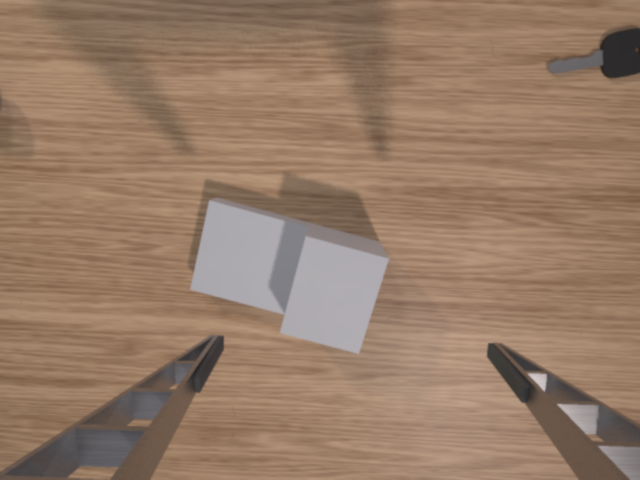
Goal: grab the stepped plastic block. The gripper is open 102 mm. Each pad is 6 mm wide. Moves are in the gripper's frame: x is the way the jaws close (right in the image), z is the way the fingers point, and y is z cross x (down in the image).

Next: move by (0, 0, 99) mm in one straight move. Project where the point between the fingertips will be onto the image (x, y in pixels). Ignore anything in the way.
(346, 273)

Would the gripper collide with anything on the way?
Yes.
